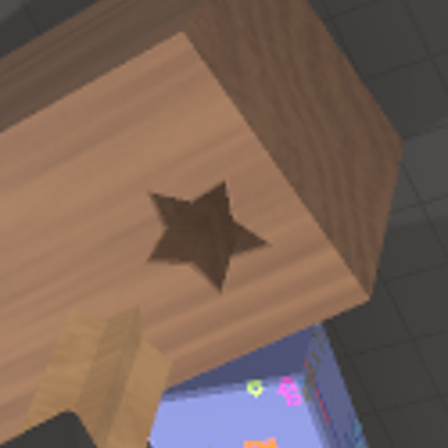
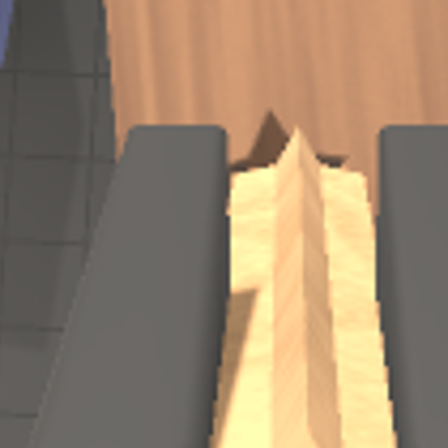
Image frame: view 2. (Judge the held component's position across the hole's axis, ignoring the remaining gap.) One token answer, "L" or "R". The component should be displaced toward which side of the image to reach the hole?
L
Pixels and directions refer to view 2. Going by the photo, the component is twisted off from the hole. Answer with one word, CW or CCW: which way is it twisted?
CW
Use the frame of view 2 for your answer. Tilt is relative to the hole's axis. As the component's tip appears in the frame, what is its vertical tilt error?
Tip tilted up
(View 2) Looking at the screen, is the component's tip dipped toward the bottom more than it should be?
No
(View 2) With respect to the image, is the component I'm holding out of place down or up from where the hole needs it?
up
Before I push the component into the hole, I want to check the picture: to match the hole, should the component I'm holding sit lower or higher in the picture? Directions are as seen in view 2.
lower
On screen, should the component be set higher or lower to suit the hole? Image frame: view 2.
lower
